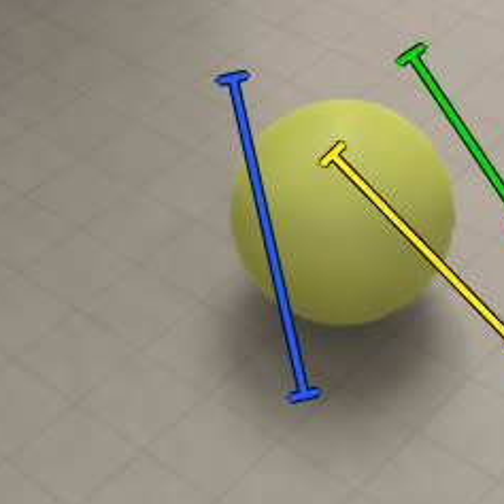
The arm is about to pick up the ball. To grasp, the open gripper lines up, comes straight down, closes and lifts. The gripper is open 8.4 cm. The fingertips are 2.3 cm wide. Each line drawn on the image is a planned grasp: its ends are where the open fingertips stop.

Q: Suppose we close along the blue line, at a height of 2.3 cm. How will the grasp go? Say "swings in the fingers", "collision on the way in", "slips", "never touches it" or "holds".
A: holds
